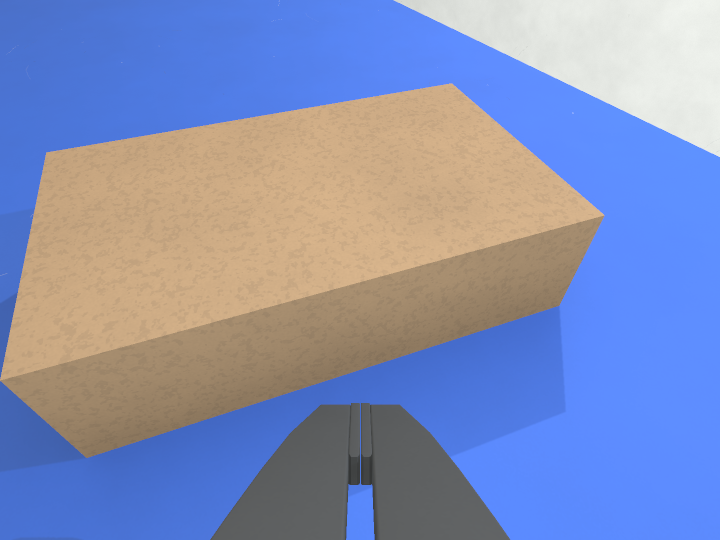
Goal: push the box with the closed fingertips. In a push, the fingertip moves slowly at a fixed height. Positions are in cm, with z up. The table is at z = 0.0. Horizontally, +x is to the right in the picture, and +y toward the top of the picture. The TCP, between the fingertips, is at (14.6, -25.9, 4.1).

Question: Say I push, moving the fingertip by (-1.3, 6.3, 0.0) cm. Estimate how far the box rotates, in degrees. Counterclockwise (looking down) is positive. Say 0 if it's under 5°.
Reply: 0
